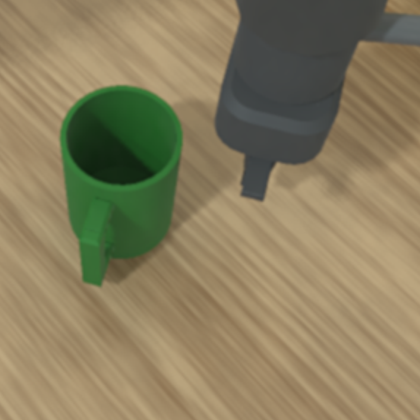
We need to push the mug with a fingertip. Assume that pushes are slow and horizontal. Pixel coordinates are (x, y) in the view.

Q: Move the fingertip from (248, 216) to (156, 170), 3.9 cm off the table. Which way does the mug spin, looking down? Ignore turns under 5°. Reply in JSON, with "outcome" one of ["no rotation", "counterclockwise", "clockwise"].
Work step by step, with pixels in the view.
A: In the view, it goes mostly left.
The center of mass is at (117, 189).
The push's line passes above the center of mass.
Pushing left, above the center of mass, turns it counterclockwise.
Answer: {"outcome": "counterclockwise"}
